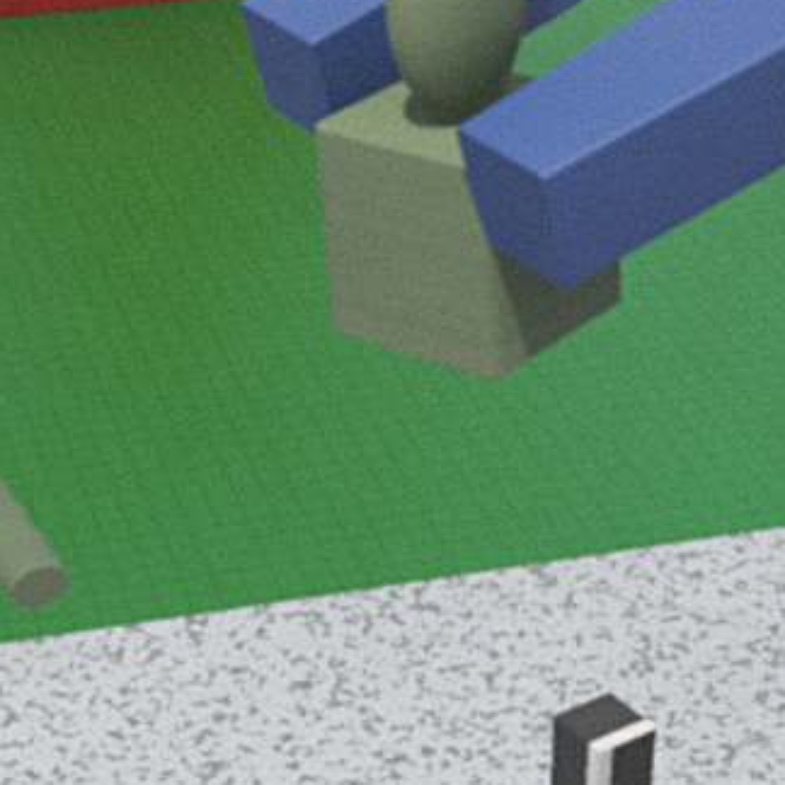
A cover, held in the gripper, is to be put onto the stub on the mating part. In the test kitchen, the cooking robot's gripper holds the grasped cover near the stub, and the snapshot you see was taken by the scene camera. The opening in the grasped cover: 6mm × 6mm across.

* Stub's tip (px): [604, 721]
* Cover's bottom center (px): [478, 315]
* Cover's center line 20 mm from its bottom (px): [461, 57]
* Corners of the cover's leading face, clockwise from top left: [326, 330], [462, 253], [628, 300], [495, 384]
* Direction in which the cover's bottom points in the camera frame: [0.07, 0.89, 0.45]
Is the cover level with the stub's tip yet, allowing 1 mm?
No
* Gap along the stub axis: 29.8 mm
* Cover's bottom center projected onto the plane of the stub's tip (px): [465, 654]
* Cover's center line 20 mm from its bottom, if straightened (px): [487, 60]
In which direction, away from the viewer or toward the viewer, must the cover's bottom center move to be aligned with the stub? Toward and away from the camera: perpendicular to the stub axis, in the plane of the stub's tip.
Toward
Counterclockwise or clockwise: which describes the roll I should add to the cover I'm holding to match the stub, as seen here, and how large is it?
Clockwise, 14°.
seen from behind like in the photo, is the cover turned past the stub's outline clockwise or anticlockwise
anticlockwise
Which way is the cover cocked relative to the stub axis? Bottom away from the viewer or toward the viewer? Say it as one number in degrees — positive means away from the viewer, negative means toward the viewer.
-2
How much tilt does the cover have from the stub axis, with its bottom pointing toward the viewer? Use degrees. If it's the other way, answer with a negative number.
+2
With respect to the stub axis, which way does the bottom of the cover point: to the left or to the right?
Right
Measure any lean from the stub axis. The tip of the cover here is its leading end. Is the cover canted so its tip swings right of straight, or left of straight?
Right
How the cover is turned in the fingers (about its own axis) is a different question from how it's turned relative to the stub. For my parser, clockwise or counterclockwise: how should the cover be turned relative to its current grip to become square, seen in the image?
clockwise
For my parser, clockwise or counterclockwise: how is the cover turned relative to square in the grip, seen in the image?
counterclockwise
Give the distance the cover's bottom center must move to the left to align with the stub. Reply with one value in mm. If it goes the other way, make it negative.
-10.8
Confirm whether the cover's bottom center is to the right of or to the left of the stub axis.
Left
